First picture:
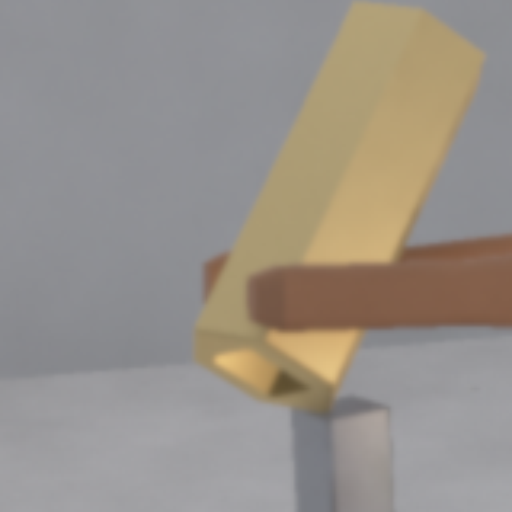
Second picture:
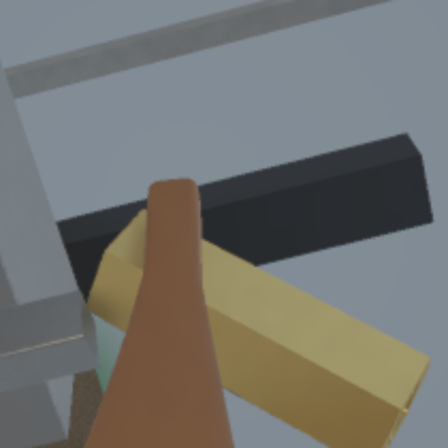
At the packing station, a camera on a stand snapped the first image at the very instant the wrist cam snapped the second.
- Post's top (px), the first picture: [340, 407]
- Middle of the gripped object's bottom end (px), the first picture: [261, 373]
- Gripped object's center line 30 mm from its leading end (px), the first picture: [399, 82]
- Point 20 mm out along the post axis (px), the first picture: [329, 178]
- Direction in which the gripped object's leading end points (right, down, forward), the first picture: [-0.31, 0.83, -0.46]
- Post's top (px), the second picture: [89, 328]
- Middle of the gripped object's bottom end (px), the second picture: [121, 265]
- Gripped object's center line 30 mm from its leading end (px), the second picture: [366, 397]
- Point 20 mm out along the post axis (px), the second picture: [273, 283]
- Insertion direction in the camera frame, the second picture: [-0.97, 0.24, 0.06]
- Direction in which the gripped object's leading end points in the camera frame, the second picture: [-0.85, -0.43, 0.31]
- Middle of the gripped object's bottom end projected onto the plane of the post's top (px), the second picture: [84, 274]
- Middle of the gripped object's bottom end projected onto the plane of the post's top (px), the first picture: [263, 423]
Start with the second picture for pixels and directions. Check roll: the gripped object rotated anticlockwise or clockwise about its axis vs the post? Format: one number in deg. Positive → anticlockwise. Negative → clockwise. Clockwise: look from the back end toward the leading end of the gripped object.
-5
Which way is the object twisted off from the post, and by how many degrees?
Clockwise, 5°
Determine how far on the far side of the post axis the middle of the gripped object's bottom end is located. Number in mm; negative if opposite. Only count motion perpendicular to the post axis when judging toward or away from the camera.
5
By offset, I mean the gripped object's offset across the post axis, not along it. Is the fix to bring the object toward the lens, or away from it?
Toward the lens, 5 mm.
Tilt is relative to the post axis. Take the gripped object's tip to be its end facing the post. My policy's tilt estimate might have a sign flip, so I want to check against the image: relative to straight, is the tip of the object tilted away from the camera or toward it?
The tip is tilted away from the camera.
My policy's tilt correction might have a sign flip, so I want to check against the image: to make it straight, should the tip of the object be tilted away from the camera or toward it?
The tip should be tilted toward the camera.
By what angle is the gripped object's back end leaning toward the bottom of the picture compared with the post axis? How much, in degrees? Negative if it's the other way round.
40
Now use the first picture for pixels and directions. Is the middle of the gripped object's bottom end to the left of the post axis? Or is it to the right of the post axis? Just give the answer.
Left
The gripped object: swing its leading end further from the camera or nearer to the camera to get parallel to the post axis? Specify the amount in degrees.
Further, 35°
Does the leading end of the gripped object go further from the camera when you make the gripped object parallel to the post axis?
Yes
